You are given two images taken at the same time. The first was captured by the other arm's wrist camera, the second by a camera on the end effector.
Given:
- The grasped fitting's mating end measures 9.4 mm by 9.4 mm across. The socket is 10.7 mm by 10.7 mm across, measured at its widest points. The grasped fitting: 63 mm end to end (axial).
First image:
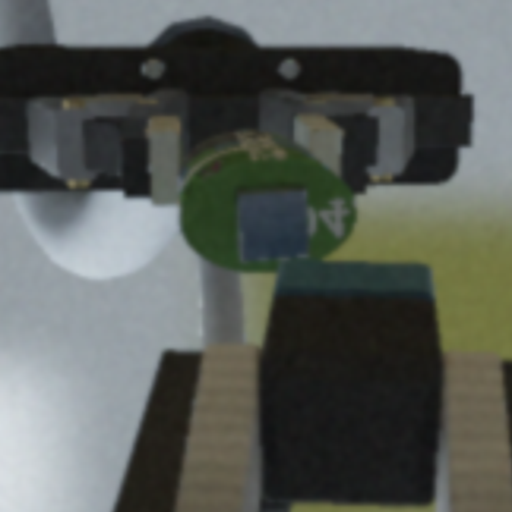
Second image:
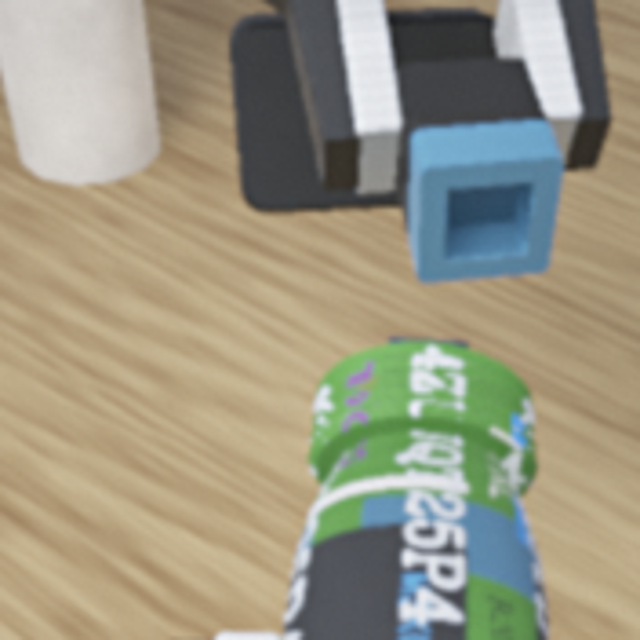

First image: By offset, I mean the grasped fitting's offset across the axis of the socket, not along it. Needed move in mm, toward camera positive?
-4 mm

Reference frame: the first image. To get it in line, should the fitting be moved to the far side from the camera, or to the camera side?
To the far side from the camera, 4 mm.

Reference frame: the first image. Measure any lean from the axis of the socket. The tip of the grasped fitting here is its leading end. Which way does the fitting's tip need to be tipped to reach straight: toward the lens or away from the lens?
Away from the lens, by 12°.

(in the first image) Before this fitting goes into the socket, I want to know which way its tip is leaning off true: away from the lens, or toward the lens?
Toward the lens

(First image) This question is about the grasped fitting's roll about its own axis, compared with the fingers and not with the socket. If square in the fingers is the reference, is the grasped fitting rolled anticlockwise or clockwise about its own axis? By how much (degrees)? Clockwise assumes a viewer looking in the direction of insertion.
Clockwise, 3°

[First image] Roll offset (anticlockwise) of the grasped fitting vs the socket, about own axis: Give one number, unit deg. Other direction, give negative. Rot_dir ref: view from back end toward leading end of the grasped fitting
-3

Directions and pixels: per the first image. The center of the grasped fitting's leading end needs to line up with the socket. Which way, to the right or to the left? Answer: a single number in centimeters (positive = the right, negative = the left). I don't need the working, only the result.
1.2

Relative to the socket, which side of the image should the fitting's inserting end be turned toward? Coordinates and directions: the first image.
Left

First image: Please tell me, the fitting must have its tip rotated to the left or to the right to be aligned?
To the left.
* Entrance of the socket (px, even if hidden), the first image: (353, 329)
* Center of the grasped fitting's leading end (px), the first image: (274, 226)
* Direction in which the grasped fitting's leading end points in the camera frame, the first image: [0.16, 0.25, -0.96]
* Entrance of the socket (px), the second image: (488, 223)
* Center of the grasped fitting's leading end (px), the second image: (425, 371)
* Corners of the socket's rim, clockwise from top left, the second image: (448, 190), (534, 183), (525, 253), (444, 260)
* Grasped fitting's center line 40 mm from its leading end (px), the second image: (417, 608)
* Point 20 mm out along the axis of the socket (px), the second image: (520, 331)
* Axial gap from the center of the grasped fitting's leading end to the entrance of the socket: 2.0 cm
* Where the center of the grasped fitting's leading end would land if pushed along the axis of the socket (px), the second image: (401, 261)
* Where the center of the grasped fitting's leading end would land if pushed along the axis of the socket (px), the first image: (259, 289)
